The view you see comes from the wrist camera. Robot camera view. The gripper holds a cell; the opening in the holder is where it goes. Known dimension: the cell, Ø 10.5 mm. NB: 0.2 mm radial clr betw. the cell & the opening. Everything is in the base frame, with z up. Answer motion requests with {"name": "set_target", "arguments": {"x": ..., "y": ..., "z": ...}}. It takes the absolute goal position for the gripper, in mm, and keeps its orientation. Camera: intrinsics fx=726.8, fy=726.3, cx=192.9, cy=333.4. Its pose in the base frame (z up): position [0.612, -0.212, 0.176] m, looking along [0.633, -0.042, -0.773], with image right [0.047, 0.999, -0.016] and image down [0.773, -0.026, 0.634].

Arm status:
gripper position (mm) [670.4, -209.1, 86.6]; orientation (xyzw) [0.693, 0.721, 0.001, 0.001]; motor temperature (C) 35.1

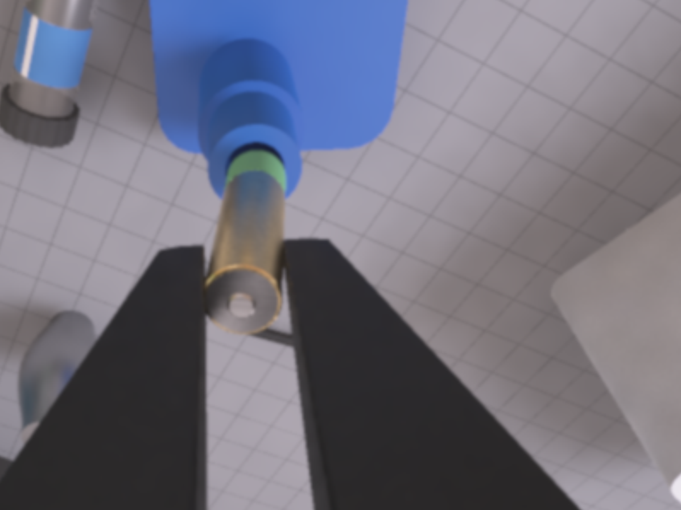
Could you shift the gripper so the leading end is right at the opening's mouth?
{"name": "set_target", "arguments": {"x": 670.3, "y": -209.3, "z": 83.4}}

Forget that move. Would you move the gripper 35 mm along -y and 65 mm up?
{"name": "set_target", "arguments": {"x": 670.4, "y": -244.1, "z": 151.6}}

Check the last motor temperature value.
35.1 C
